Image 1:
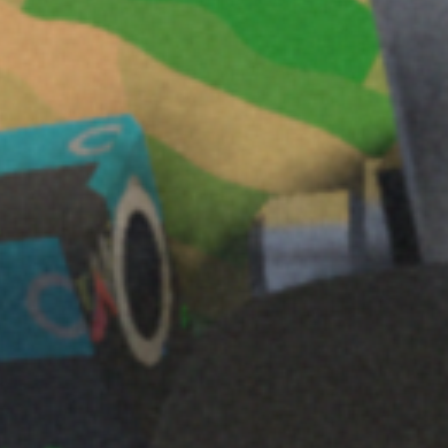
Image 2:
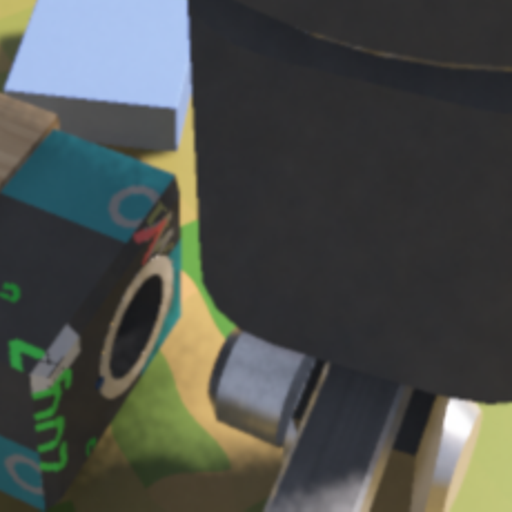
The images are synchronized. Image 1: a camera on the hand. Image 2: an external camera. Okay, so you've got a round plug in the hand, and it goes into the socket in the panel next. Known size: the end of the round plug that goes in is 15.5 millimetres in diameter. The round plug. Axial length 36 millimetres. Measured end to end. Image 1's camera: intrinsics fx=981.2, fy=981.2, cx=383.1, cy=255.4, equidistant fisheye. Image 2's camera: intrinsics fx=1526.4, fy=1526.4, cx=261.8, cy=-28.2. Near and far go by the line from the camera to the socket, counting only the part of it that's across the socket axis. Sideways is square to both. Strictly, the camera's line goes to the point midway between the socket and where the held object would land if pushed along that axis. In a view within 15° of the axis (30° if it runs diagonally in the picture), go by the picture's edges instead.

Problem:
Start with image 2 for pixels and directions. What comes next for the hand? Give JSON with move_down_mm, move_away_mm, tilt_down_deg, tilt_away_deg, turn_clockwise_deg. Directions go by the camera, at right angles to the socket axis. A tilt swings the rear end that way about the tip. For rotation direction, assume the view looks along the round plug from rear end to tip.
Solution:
{"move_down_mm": 0.0, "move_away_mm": 0.0, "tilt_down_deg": 0, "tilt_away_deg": 0, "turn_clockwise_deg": 0}
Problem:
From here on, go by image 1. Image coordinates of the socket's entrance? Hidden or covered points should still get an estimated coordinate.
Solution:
(143, 275)
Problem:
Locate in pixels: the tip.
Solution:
(258, 265)
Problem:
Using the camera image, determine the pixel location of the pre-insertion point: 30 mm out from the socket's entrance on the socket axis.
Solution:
(390, 253)
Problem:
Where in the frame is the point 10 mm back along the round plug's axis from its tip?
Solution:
(341, 258)
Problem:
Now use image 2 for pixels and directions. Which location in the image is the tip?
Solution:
(224, 363)
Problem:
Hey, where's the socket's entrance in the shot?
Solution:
(137, 326)
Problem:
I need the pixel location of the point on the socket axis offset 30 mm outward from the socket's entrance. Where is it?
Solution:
(326, 405)
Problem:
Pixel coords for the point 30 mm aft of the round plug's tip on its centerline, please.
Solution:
(422, 445)
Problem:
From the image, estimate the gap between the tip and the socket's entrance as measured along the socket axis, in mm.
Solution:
14.3 mm
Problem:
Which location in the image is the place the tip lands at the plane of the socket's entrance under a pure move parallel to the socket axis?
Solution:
(137, 326)
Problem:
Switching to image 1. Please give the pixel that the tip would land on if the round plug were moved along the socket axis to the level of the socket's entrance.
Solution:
(143, 275)
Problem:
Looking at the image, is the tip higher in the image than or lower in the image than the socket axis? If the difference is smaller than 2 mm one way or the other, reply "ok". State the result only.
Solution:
ok
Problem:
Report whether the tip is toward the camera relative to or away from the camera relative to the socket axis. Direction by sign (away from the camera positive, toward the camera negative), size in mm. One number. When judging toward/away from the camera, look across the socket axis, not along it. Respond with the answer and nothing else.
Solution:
0.0
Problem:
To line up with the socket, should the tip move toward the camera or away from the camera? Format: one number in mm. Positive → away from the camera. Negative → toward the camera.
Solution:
0.0
